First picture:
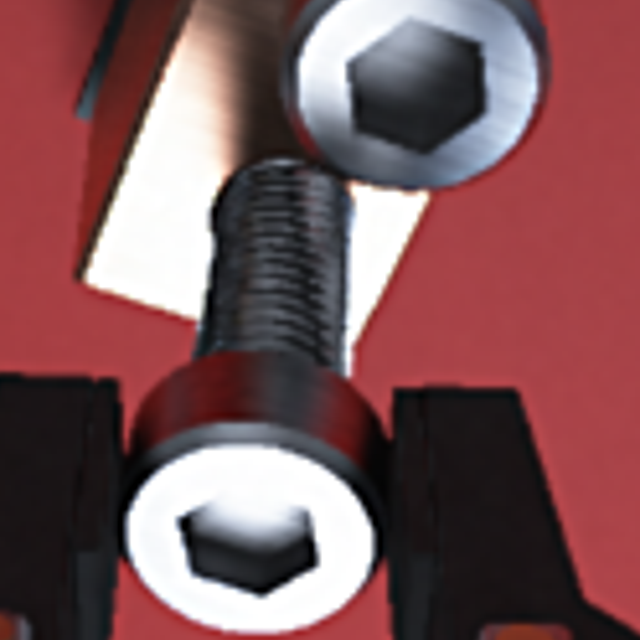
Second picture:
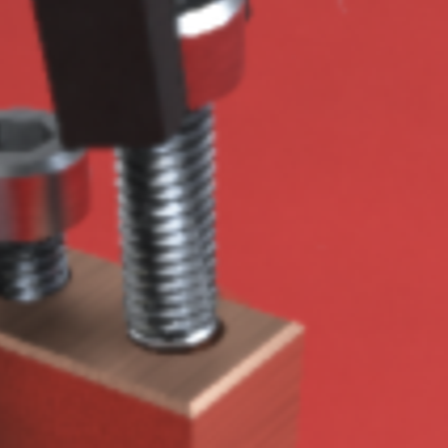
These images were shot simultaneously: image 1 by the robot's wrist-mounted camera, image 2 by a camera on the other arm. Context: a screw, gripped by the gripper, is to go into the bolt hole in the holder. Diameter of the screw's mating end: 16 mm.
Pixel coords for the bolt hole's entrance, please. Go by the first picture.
(283, 222)
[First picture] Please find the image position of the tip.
(288, 218)
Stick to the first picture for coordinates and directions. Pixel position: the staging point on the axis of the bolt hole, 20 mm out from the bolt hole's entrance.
(284, 331)
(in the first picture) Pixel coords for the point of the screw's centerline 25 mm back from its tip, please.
(272, 353)
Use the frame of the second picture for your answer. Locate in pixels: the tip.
(171, 323)
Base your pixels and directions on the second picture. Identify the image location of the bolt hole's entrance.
(175, 329)
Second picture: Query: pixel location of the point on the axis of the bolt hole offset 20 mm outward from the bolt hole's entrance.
(176, 213)
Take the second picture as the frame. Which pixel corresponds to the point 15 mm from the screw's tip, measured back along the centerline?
(167, 240)
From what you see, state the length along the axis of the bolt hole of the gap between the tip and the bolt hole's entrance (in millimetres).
0.7
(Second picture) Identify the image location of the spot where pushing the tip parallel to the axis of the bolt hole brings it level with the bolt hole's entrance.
(171, 327)
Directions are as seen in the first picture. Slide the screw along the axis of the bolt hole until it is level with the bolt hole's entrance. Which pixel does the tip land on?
(288, 215)
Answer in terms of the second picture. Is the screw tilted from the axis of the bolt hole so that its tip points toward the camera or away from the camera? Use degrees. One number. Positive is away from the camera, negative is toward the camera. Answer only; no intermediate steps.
3.7
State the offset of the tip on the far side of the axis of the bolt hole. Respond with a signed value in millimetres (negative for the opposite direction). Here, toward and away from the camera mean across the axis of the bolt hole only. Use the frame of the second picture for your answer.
0.7
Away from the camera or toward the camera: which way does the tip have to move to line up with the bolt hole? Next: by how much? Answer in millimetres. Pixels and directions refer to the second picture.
0.7 mm toward
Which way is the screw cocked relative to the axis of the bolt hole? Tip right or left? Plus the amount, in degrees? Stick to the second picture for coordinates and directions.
2.2° right
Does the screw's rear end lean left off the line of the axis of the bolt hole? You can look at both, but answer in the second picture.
yes
